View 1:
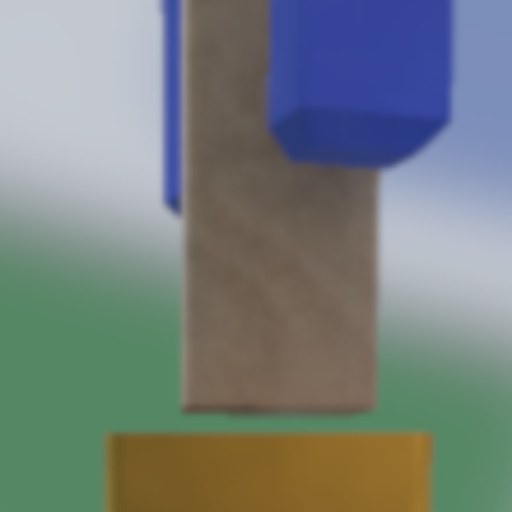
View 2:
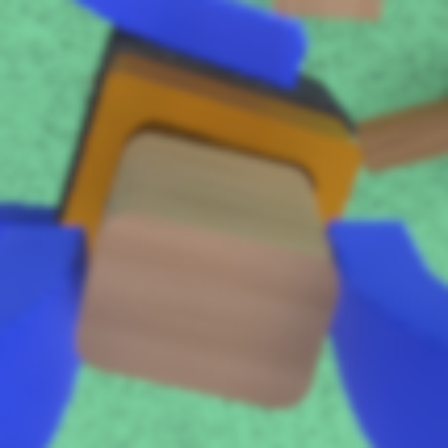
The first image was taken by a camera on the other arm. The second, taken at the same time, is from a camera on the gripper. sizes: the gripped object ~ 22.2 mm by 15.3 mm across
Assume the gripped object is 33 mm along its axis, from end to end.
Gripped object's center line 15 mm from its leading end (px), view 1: [274, 228]
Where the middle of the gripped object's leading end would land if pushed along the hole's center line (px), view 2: [206, 207]
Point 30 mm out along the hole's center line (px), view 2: [221, 292]
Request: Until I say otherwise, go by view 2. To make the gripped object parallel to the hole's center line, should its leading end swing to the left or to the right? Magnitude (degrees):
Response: 2 degrees left
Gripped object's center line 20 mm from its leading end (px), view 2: [207, 268]
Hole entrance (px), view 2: [208, 206]
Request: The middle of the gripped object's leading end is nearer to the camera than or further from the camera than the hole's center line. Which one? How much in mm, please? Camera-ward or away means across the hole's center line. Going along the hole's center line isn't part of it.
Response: 0.1 mm further
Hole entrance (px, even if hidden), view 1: [269, 443]
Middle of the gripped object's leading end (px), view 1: [272, 411]
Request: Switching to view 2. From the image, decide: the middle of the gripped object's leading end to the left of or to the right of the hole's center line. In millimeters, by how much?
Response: 0.3 mm left
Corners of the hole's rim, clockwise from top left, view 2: [134, 111], [324, 170], [279, 296], [93, 242]
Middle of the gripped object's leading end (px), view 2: [207, 214]
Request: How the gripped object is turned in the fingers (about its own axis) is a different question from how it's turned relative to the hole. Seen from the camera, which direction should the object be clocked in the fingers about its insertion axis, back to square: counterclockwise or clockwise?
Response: counterclockwise
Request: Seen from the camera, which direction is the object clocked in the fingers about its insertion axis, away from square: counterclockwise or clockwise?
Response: clockwise
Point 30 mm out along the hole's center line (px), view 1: [269, 78]
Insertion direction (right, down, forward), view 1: [0.00, 1.00, 0.07]
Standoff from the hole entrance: 2.7 mm
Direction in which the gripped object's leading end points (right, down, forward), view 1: [-0.01, 0.99, 0.11]
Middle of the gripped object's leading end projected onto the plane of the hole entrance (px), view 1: [272, 443]
